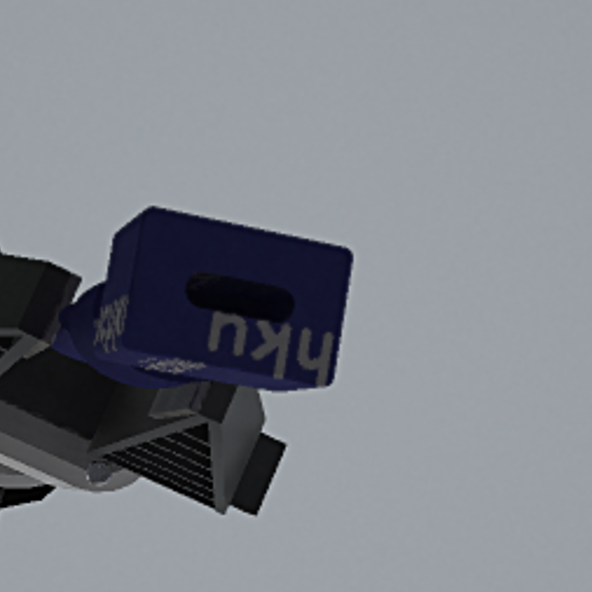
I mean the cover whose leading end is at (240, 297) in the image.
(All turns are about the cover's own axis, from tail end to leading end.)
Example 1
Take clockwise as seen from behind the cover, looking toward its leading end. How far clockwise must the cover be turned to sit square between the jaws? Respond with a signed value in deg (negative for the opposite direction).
-14.7

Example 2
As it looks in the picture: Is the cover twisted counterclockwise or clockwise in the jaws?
Counterclockwise
